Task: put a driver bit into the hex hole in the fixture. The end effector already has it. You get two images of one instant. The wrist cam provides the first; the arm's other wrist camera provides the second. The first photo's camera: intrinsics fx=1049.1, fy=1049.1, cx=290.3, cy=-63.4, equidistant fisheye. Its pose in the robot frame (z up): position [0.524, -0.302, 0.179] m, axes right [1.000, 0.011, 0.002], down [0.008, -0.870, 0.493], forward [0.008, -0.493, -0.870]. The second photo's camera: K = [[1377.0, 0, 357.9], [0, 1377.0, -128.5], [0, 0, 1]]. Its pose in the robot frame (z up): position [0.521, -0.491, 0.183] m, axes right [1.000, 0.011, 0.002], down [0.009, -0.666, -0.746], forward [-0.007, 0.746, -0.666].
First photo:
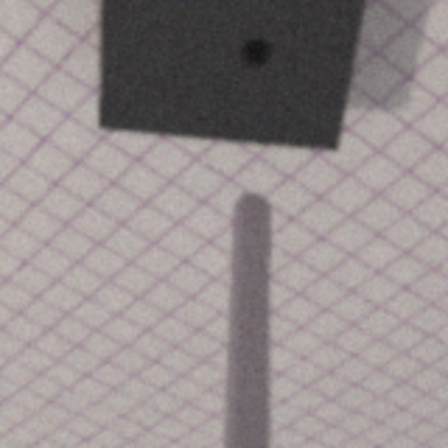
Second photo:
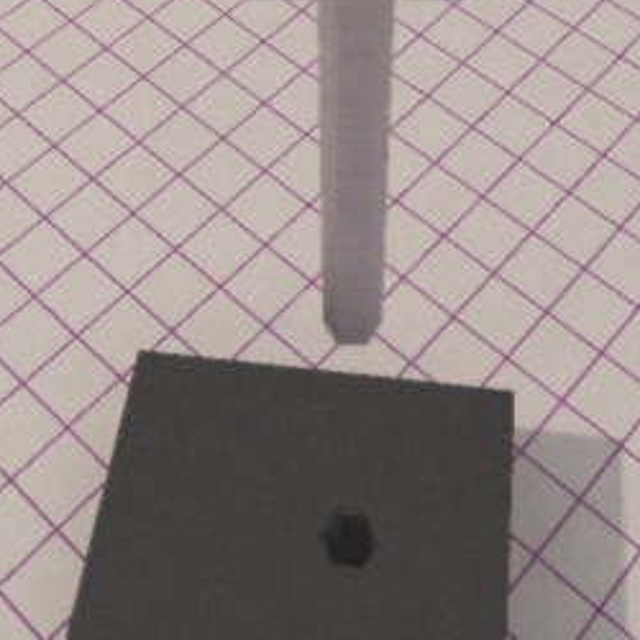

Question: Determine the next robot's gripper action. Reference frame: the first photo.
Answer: Turn the driver bit 7° clockwise, as seen from its back end. Shift the driver bit 2.5 mm away from the camera. Then slide it straight in.
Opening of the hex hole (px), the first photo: (258, 53)
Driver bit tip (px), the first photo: (252, 203)
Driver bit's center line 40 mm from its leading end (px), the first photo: (247, 412)
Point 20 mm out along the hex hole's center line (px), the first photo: (255, 119)
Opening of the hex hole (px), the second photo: (351, 537)
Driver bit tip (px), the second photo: (352, 323)
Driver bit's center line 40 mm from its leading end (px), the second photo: (355, 65)
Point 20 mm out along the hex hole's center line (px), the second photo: (350, 460)
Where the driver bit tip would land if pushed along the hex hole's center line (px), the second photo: (352, 516)
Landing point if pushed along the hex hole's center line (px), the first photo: (258, 42)
